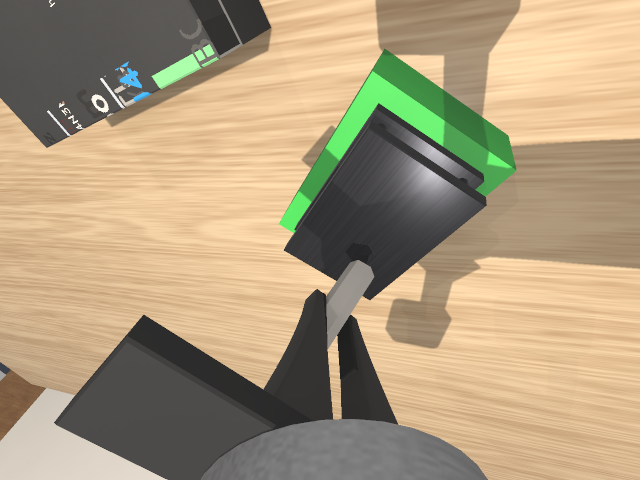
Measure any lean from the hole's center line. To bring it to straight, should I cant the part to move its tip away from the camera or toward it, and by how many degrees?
Tip away from the camera, 9°
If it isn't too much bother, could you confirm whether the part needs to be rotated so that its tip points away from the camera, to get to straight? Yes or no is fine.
Yes
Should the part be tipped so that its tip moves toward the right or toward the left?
Its tip should move toward the left.
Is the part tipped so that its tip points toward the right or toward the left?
Its tip points toward the right.
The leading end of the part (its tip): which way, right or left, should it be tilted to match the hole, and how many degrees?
Left, 16°
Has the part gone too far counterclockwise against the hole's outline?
No
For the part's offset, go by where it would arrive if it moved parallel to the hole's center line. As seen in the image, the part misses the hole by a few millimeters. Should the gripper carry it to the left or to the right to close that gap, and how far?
To the left, 2.5 mm
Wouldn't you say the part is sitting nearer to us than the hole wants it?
Yes
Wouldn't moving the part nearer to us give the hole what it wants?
No
